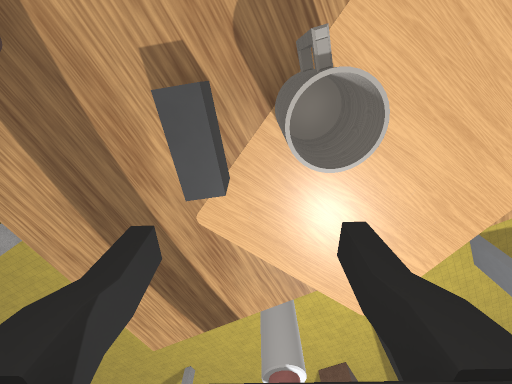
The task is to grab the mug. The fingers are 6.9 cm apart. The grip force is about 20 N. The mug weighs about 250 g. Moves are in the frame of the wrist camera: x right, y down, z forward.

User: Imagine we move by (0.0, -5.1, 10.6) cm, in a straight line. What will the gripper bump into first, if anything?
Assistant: The mug
